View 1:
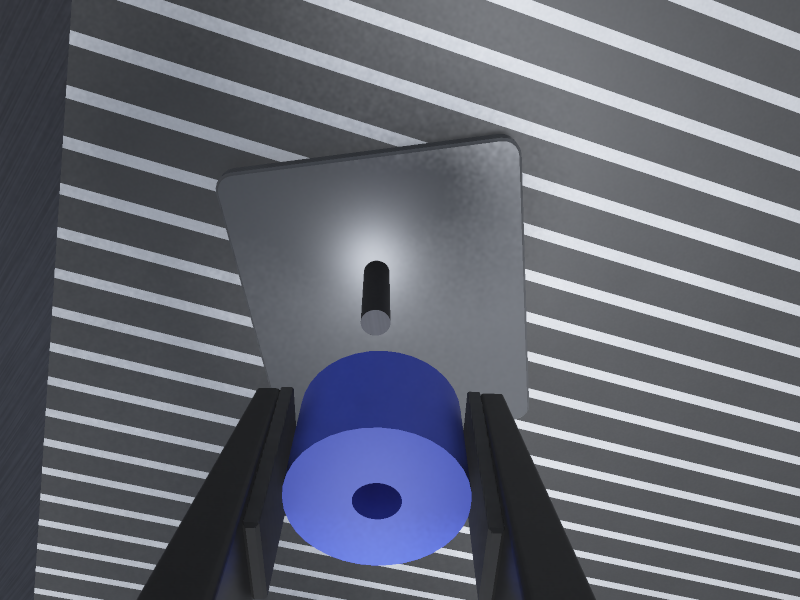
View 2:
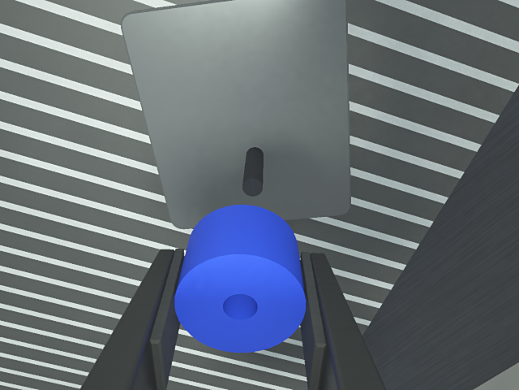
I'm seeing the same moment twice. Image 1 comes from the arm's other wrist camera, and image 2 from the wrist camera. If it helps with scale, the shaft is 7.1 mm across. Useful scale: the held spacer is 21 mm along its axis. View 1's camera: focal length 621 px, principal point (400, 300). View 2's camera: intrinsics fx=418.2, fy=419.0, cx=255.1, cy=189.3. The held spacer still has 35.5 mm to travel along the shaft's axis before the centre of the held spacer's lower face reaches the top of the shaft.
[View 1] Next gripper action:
Move the held spacer 1.4 mm left and 0.7 mm away from the camera. Then slide it straight on.
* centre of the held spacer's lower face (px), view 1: (380, 416)
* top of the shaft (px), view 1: (375, 322)
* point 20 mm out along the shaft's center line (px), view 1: (374, 371)
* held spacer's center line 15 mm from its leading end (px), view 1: (378, 475)
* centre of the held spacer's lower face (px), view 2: (242, 251)
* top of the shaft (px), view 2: (252, 187)
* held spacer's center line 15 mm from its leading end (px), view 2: (241, 289)
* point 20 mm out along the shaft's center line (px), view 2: (250, 218)
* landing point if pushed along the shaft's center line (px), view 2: (248, 189)
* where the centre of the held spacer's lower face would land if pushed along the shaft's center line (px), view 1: (381, 320)

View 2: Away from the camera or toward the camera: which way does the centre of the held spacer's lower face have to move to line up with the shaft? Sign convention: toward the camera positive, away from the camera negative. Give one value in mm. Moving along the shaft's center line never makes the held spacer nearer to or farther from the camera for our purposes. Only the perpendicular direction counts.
0.8
